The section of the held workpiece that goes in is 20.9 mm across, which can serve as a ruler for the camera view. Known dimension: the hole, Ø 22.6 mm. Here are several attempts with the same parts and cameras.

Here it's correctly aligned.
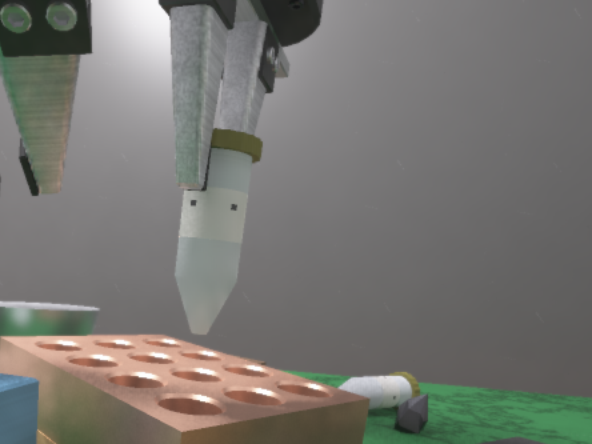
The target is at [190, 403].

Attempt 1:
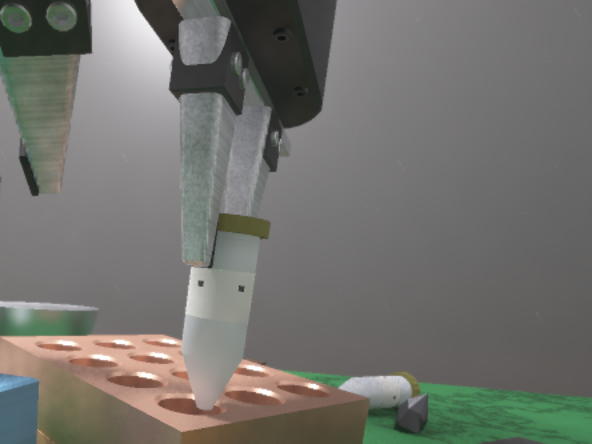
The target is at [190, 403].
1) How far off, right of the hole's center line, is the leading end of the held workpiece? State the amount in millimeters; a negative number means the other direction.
5.0

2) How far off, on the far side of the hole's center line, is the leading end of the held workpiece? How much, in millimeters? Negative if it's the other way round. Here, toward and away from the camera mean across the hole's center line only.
-3.4

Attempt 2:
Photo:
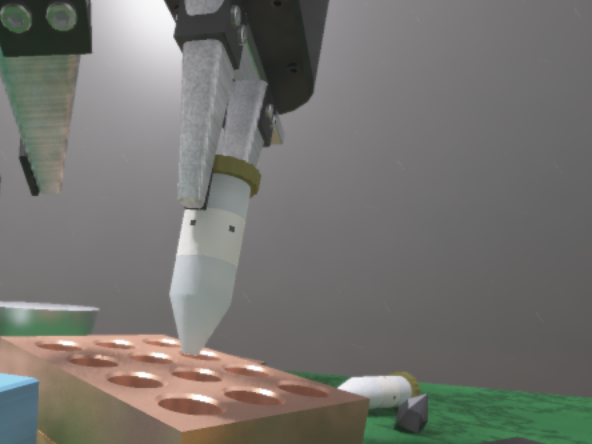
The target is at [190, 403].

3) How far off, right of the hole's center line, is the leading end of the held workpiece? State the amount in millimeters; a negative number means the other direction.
-2.1

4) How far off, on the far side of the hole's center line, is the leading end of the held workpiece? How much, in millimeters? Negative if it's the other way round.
-4.9

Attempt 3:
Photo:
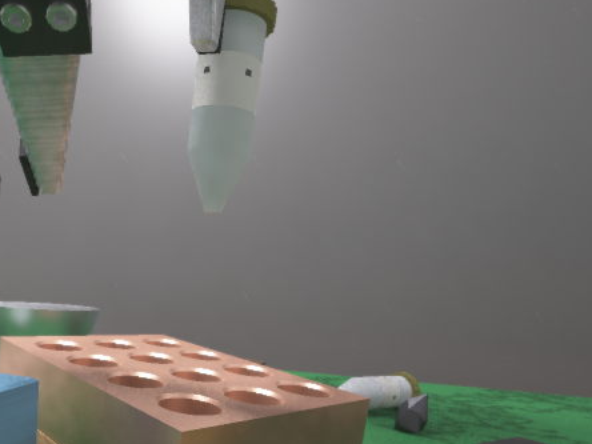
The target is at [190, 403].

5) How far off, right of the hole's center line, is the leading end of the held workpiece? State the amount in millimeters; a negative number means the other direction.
-0.5

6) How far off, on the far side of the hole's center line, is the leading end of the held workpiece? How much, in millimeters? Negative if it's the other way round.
2.8

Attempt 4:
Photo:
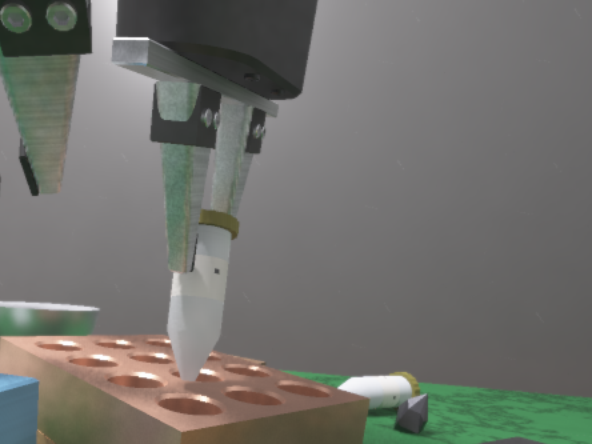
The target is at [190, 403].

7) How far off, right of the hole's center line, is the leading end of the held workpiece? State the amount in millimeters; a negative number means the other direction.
-1.8

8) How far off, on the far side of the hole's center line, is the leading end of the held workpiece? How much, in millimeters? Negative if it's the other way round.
19.2
